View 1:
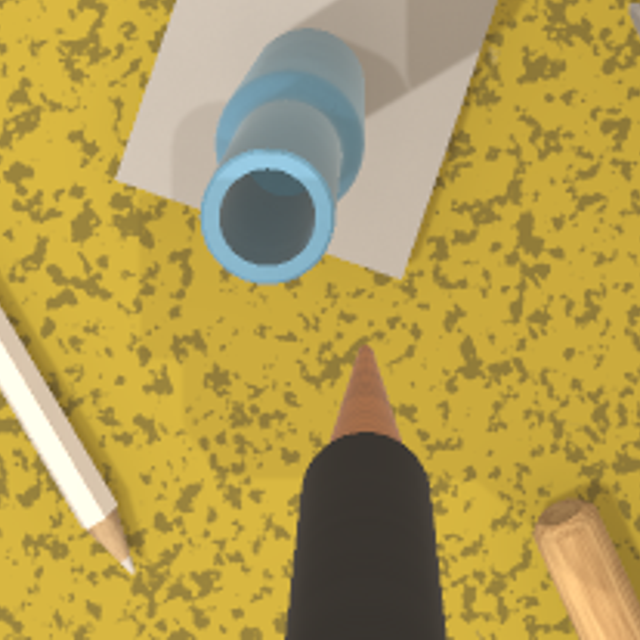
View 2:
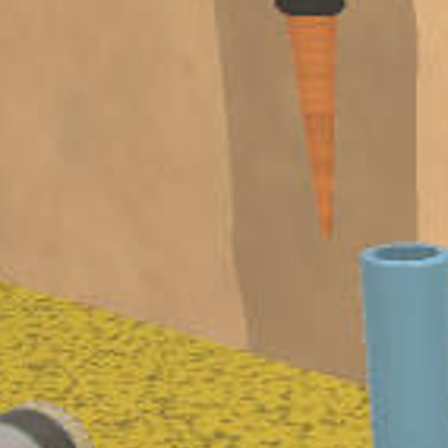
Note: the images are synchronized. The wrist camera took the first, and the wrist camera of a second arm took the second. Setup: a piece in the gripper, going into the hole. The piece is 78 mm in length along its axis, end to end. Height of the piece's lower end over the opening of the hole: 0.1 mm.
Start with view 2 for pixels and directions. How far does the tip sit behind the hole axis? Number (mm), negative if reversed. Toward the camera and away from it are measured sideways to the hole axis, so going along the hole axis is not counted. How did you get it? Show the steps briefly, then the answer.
View 2: tip at (327, 235), hole at (406, 253)
View 1: tip at (365, 352), hole at (267, 217)
Let g be the gap along the axis, d the offset away from view 2's camera, and s the offset to the right in view 2
s ≈ -11.8 mm
In view 2 it looks 3.1 mm out along the axis: 0.97 g + 0.24 d + 0.01 s = 3.1
In view 1 it looks 10.1 mm out along the axis: 0.23 g + 0.96 d + 0.17 s = 10.1
Solving: g = 0.2 mm, d = 12.6 mm
Answer: 12.6
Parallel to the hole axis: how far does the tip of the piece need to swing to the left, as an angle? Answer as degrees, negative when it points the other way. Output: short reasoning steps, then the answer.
Tip at (327, 235)
30 mm back along its center line: (313, 45)
If it were straight, that would be at (313, 45)
The difference has a component of 0.0 px to the left
At about 6.82 px/mm, that's 0.0 / 6.82 = 0.0 mm
Its rear end leans asin(0.0 / 30) = 0° that way
Answer: 0
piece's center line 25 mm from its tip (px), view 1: (365, 444)
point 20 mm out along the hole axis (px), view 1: (252, 266)
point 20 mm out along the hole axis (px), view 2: (399, 125)
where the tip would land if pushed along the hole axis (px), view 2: (327, 236)
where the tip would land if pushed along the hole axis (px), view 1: (365, 352)
